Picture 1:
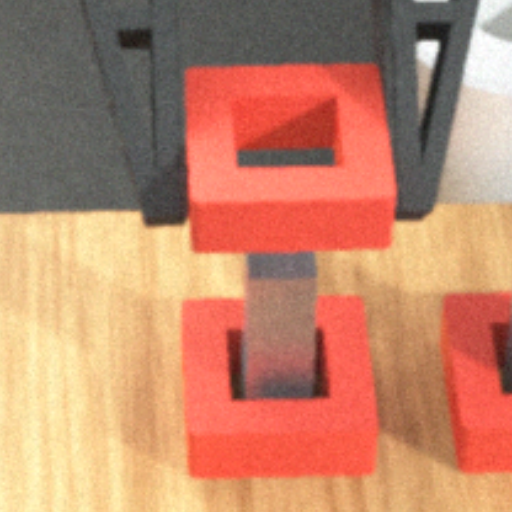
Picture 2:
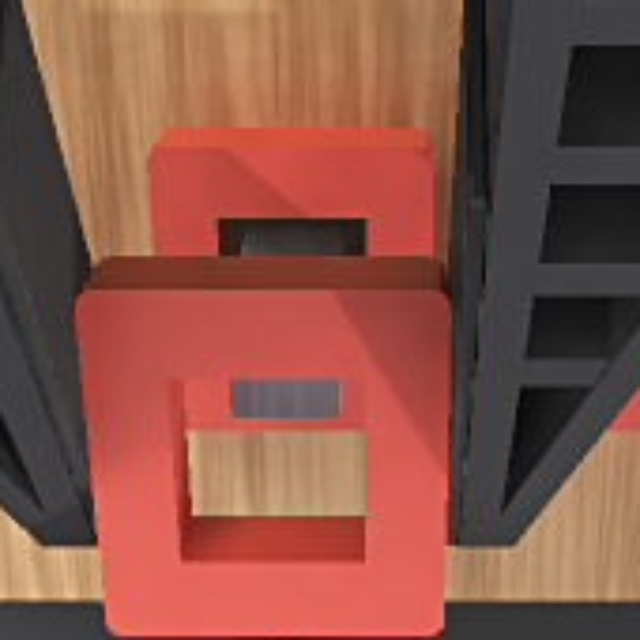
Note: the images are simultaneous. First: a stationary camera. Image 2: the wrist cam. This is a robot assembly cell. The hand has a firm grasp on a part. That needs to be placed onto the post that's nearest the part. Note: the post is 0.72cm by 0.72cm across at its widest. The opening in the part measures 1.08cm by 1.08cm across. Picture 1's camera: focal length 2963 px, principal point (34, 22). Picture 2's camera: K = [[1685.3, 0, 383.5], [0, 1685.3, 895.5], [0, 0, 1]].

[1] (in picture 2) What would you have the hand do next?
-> It's lined up and straight, so push it straight on.
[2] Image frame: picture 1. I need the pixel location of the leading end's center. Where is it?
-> (285, 184)
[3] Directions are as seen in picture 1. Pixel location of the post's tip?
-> (281, 254)
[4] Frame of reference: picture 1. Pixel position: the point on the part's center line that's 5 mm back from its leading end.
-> (286, 148)
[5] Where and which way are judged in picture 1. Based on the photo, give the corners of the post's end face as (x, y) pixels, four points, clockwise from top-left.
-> (245, 231), (313, 230), (318, 278), (249, 279)
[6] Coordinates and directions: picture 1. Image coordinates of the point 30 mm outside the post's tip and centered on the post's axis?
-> (288, 38)
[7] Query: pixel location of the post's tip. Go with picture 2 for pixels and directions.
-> (283, 363)
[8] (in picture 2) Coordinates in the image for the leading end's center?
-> (276, 429)
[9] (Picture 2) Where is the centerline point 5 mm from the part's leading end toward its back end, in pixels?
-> (271, 458)
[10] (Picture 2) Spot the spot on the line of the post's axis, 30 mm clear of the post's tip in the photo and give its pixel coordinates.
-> (254, 541)
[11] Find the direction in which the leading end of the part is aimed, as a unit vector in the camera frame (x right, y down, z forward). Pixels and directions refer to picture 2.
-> [0.00, -0.56, 0.83]
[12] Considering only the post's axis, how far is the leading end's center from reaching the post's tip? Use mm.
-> 10.8 mm
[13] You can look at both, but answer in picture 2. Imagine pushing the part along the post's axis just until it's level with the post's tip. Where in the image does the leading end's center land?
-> (285, 374)
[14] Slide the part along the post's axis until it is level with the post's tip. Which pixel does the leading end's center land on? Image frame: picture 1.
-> (282, 259)
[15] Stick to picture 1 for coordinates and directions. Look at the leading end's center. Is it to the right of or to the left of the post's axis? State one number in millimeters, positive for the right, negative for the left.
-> 0.2
